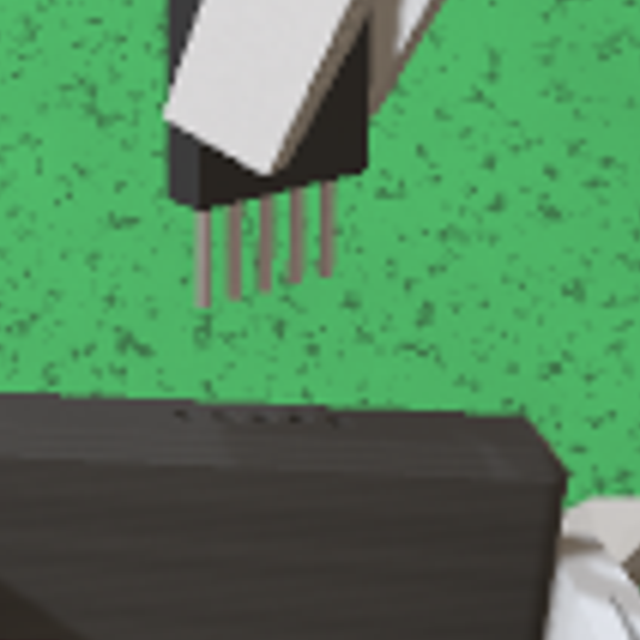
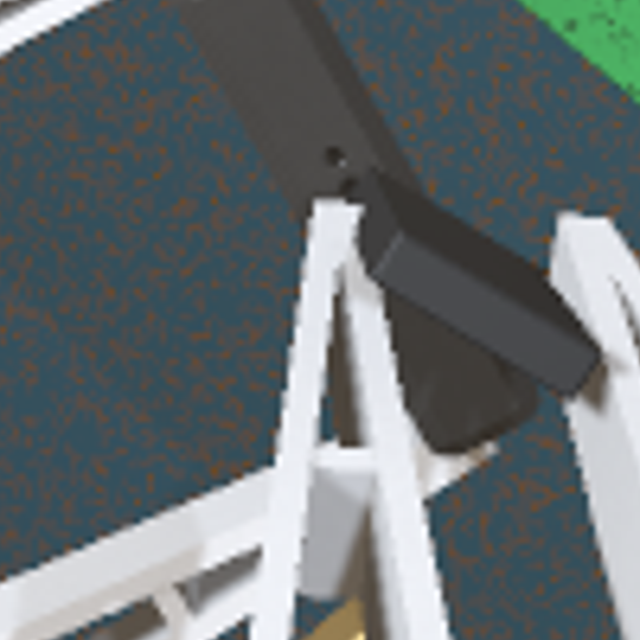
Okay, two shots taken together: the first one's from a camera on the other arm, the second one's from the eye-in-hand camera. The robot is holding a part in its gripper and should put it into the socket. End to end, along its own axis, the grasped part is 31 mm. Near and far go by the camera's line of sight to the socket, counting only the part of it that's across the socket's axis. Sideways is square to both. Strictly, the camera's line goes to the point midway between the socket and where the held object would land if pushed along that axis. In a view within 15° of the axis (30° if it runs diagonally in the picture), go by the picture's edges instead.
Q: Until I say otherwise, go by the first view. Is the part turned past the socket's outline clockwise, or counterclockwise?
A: counterclockwise

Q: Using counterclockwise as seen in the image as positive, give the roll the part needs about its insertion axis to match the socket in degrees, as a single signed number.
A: -29.2

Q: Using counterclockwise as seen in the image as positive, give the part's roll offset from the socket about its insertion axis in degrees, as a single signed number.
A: 29.2

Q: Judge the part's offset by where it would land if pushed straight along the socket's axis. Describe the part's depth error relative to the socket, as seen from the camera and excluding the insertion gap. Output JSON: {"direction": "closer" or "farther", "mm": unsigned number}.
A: {"direction": "farther", "mm": 4}

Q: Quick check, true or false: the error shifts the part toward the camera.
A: False

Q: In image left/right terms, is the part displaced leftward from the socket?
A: Yes

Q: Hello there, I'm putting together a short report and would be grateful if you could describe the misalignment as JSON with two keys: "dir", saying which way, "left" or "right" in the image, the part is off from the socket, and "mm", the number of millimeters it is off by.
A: {"dir": "left", "mm": 1}

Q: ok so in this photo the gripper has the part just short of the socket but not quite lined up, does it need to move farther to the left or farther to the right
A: farther to the right

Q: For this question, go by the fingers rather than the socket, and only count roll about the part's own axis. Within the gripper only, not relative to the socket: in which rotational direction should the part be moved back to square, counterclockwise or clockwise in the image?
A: Counterclockwise

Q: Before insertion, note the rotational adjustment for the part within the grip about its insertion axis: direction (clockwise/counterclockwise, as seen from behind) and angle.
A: Counterclockwise, 28.6°

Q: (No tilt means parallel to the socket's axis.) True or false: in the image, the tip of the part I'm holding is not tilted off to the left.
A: True
